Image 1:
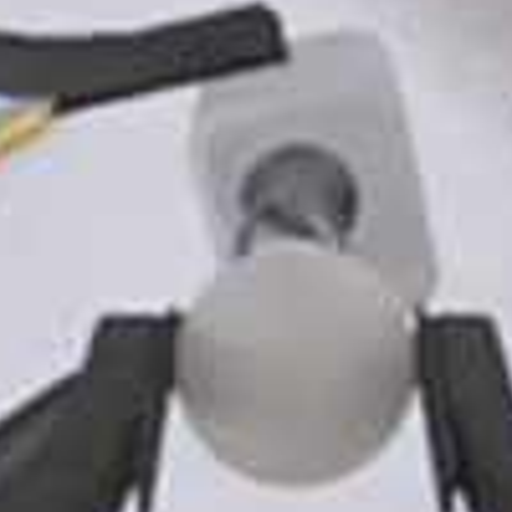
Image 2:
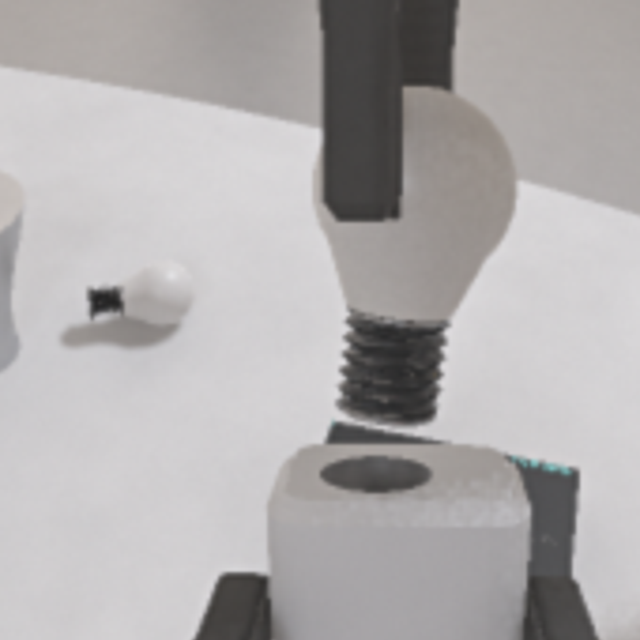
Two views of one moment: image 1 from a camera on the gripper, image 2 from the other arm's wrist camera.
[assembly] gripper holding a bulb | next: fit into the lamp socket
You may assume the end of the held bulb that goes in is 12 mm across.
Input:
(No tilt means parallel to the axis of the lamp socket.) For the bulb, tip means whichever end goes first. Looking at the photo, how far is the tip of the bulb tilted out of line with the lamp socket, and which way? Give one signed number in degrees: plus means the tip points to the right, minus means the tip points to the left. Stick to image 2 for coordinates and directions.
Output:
-7°
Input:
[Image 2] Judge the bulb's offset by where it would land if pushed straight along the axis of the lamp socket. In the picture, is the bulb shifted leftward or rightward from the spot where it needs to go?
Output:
It's shifted rightward.
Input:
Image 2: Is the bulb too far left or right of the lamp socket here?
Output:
right
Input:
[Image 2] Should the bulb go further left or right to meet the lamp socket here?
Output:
left
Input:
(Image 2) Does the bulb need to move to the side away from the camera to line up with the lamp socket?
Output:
Yes
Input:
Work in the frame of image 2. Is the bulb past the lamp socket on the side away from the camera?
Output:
No
